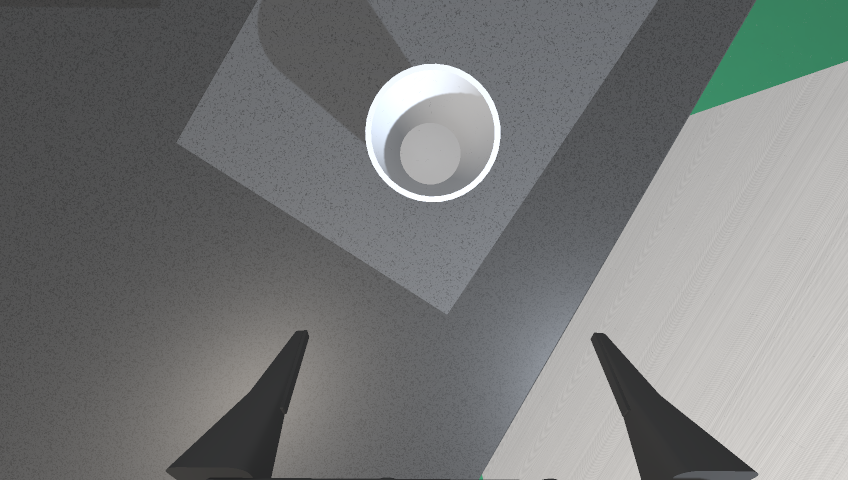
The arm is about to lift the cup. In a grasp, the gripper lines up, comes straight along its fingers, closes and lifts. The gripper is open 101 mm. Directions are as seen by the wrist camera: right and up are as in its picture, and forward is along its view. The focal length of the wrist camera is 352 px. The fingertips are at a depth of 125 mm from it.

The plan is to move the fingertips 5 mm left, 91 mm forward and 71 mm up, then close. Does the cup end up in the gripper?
No.

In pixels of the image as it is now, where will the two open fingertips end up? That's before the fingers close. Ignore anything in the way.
(348, 178) and (512, 179)
